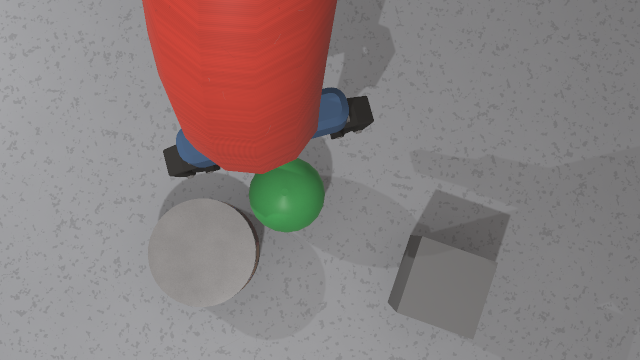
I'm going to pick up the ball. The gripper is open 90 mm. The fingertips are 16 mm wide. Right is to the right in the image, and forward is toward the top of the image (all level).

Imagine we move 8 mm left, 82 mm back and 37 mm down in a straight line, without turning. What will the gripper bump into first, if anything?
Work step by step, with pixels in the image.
Path of the gripper's tip: [273, 144] to [266, 248]
Height above the table: 40 mm to 4 mm
After 22 mm, a finger hits the can at [205, 199].
Answer: The can
